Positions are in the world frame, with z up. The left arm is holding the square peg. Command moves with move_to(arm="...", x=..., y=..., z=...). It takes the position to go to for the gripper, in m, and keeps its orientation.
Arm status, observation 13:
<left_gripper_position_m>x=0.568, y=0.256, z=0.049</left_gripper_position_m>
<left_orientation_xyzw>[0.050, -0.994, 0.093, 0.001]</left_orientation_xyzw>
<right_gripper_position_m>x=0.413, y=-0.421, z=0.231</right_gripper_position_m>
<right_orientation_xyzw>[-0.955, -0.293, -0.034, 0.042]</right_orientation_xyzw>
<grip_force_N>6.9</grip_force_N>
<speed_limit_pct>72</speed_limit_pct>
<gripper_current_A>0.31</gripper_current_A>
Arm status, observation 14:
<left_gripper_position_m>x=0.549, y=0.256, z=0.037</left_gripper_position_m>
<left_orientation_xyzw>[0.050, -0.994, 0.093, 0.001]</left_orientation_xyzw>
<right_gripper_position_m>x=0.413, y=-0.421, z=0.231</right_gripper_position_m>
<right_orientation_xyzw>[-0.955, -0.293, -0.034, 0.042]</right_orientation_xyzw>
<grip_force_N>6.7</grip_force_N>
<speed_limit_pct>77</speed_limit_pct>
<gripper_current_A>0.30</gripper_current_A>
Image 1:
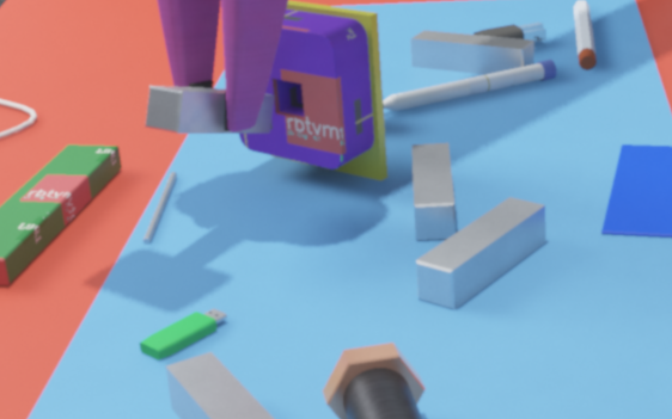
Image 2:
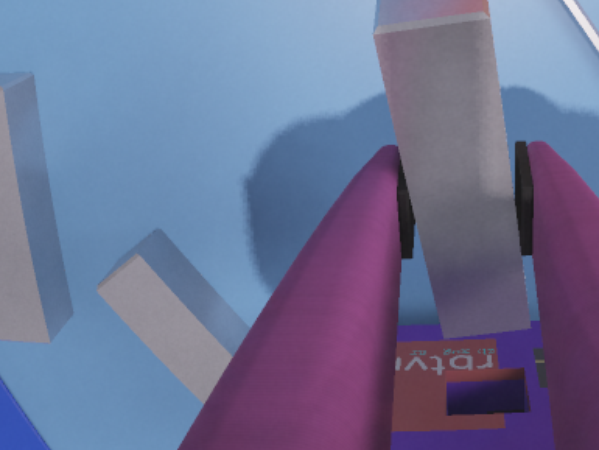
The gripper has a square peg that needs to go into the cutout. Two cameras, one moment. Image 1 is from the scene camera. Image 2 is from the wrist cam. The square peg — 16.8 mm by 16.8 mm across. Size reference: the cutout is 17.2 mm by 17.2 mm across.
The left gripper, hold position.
move_to(arm="left", x=0.549, y=0.256, z=0.037)
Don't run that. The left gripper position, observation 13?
x=0.568, y=0.256, z=0.049
